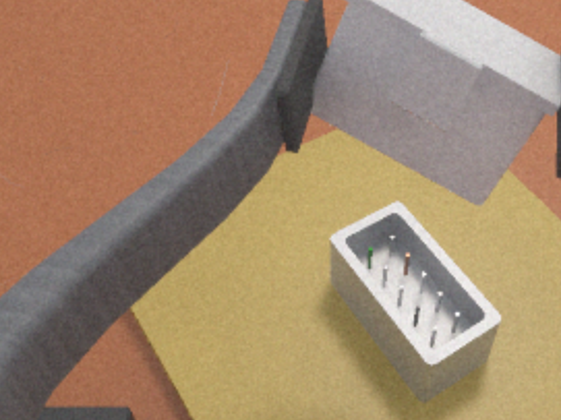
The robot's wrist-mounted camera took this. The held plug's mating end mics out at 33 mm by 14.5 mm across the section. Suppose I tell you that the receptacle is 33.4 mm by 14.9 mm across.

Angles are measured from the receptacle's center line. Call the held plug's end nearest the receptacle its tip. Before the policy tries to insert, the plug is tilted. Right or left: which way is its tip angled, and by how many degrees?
Left, 19 degrees
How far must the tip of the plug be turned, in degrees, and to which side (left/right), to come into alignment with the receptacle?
19 degrees, right
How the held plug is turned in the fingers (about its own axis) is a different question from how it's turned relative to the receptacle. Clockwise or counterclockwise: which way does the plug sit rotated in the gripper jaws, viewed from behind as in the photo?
Clockwise
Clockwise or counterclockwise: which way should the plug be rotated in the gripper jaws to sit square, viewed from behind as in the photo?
Counterclockwise
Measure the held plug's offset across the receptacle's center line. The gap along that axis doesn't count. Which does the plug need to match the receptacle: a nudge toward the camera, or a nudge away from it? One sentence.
It needs a nudge away from the camera.
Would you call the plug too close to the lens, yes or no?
Yes
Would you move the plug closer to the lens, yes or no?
No
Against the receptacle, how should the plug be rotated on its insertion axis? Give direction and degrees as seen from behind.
Clockwise 35°
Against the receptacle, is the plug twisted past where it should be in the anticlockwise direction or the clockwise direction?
anticlockwise
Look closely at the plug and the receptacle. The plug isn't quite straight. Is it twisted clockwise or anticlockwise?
anticlockwise
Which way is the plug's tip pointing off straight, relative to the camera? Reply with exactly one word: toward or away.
toward
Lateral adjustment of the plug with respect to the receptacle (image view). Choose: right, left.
Right
